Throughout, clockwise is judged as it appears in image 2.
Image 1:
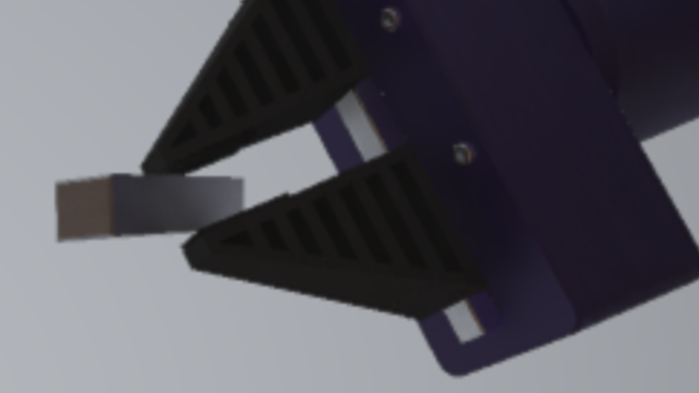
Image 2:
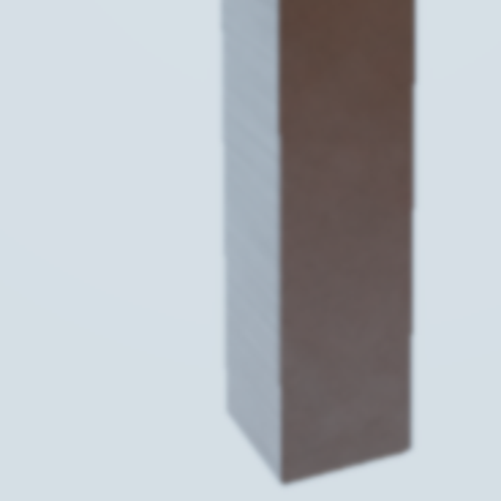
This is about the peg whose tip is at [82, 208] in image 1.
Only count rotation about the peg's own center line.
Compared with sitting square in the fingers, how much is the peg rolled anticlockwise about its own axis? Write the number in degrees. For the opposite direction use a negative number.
+25
